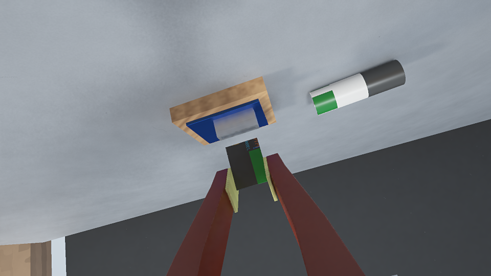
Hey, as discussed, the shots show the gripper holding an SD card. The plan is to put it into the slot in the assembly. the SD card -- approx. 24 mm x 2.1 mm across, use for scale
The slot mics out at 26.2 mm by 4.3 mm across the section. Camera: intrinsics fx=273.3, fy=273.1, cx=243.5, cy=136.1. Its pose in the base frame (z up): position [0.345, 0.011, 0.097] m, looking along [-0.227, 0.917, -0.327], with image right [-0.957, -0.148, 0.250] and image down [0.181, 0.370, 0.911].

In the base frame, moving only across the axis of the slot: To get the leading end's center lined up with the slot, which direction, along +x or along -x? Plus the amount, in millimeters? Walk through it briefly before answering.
Move right ≈ 0.0 mm, along [-0.97, -0.22, 0.00]
Move farther from the camera ≈ 0.0 mm, along [-0.22, 0.97, 0.00]
x: 0.0 × -0.97 + 0.0 × -0.22 = 0.0 mm
So: 0.0 mm
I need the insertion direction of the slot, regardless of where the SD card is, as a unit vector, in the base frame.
[0.00, 0.00, -1.00]
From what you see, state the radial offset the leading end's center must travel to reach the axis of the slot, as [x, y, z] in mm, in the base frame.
[0.0, 0.0, 0.0]
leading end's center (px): (241, 142)
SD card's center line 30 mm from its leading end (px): (252, 182)
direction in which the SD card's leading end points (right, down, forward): [-0.26, -0.93, 0.27]
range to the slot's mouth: 20.0 cm
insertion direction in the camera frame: [-0.25, -0.91, 0.33]
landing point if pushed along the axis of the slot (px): (238, 132)
